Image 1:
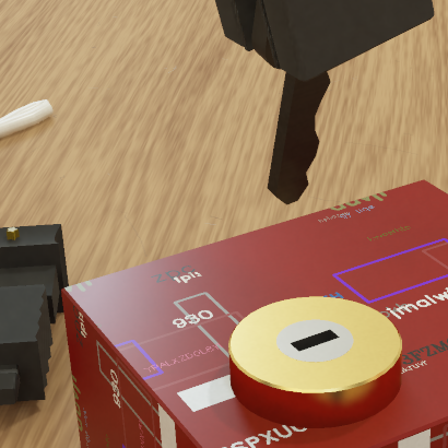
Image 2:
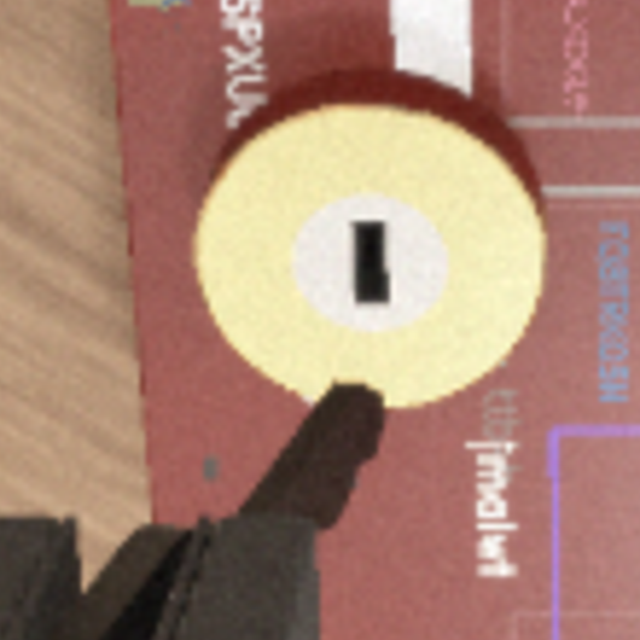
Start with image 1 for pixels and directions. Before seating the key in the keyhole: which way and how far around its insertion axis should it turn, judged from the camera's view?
clockwise 6°
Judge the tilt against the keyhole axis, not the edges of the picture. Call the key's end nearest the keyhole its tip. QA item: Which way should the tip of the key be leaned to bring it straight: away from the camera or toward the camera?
The tip should be leaned 15° toward the camera.
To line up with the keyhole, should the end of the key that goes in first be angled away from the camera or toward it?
toward
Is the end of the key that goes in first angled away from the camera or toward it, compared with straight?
away
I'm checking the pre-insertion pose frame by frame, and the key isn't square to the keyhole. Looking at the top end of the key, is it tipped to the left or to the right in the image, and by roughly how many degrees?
To the right, about 9°
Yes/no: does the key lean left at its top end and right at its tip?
no
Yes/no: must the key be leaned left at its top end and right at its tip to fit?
yes
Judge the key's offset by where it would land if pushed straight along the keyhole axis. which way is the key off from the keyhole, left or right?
left
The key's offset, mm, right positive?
-4.0 mm
